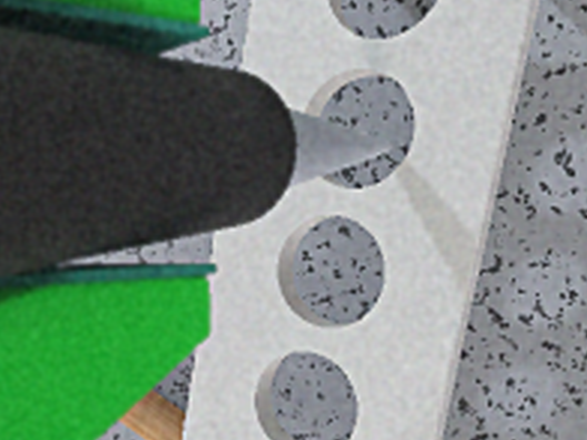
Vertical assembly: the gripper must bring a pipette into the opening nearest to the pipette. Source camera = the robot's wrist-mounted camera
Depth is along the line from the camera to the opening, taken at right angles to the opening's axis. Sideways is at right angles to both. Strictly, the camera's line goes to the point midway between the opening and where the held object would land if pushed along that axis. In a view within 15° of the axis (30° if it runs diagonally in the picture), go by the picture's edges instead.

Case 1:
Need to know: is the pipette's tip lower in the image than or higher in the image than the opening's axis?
Lower
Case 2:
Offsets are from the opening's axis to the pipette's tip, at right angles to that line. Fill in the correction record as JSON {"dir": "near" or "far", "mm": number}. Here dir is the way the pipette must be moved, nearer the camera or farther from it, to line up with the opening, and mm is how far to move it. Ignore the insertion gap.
{"dir": "far", "mm": 5.7}
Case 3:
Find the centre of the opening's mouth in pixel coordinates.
(355, 129)
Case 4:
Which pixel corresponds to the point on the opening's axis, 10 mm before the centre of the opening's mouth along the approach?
(334, 122)
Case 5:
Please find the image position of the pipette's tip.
(383, 146)
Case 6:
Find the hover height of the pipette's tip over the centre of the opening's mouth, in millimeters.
1.8 mm
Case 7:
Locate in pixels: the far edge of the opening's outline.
(304, 112)
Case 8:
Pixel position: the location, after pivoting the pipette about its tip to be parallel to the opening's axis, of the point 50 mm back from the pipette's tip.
(242, 103)
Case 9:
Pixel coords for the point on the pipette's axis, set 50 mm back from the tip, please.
(242, 149)
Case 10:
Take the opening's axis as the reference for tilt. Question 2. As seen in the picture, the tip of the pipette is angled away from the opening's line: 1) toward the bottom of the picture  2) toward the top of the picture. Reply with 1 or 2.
2
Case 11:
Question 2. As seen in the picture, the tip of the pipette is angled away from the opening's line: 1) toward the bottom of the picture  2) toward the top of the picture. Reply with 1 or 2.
2
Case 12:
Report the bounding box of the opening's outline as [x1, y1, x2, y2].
[301, 68, 414, 188]
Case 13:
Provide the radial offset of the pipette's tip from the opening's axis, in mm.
5.8 mm
